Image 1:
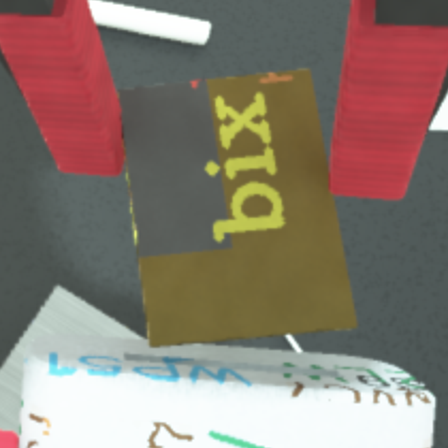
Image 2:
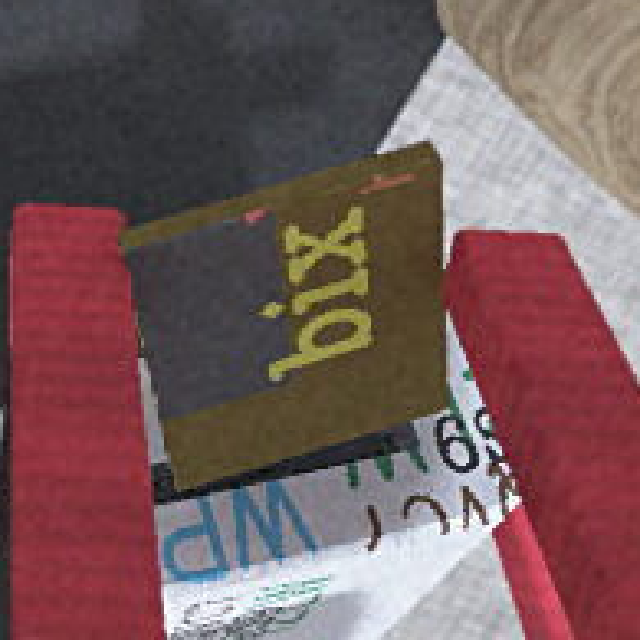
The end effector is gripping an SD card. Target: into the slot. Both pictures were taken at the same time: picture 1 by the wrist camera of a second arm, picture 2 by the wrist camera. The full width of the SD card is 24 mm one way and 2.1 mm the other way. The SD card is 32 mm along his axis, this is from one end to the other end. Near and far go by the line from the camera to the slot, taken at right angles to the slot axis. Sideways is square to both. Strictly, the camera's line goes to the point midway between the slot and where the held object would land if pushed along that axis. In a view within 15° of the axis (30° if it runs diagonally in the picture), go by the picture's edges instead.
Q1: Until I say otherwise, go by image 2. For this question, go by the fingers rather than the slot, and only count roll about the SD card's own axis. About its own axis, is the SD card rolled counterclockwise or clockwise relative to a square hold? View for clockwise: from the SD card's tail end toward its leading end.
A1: counterclockwise
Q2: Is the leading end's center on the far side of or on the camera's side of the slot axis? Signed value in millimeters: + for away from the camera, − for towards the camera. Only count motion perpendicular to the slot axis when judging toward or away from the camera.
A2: 2
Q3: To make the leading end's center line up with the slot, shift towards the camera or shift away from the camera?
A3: towards
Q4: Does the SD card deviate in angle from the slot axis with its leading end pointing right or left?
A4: right
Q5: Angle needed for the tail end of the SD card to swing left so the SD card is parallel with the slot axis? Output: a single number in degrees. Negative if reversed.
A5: -19
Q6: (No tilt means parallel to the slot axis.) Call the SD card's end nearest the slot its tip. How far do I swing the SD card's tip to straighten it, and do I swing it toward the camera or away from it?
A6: 3°, away from the camera
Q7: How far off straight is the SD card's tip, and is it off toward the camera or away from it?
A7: 3°, toward the camera
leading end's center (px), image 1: [252, 338]
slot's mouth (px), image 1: [231, 365]
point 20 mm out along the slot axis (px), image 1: [244, 196]
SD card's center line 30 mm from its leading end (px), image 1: [214, 95]
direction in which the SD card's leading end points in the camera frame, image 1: [0.09, 0.96, -0.25]
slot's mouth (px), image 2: [278, 457]
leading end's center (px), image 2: [309, 440]
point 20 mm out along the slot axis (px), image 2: [326, 373]
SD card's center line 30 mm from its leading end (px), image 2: [280, 212]
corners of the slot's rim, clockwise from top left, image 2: [132, 468], [406, 408], [422, 447], [143, 509]
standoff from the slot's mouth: 3 mm
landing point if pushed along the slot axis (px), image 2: [301, 453]
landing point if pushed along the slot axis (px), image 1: [250, 367]
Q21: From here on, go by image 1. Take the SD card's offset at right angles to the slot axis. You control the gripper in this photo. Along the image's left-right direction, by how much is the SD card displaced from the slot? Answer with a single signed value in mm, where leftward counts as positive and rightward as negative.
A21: -2 mm
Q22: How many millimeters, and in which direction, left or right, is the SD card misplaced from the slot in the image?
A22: 2 mm, right
